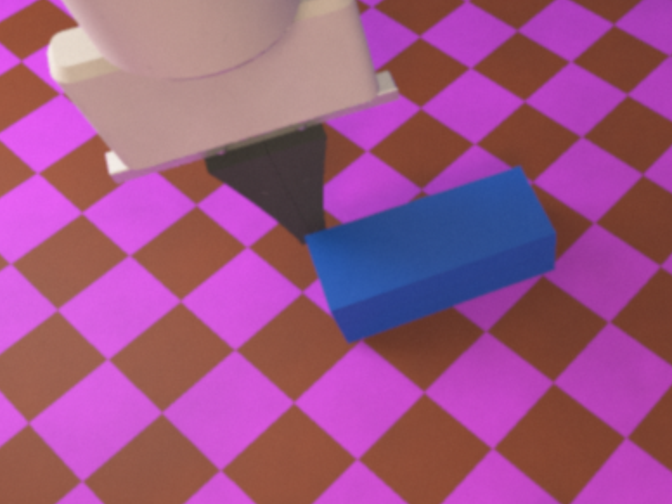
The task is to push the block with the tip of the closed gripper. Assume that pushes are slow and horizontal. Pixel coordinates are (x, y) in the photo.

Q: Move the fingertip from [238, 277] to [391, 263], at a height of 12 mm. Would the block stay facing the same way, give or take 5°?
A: Yes
